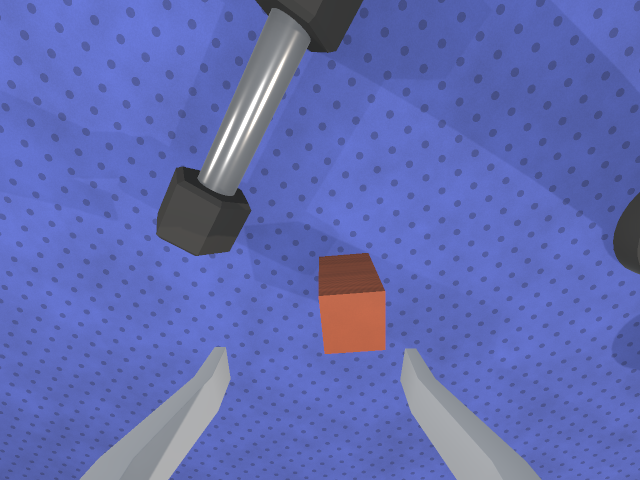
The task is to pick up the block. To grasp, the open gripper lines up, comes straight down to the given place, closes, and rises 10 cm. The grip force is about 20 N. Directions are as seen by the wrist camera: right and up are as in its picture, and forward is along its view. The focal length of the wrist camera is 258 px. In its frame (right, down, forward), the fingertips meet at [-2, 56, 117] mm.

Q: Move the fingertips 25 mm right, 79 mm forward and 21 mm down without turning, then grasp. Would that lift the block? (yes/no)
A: no

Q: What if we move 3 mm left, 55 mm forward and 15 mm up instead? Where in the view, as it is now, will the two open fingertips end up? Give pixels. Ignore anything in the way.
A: [252, 300] and [371, 301]

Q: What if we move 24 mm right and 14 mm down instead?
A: [280, 393] and [454, 394]

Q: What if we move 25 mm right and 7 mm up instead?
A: [283, 347] and [457, 349]

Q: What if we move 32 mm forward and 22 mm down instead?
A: [247, 374] and [384, 375]
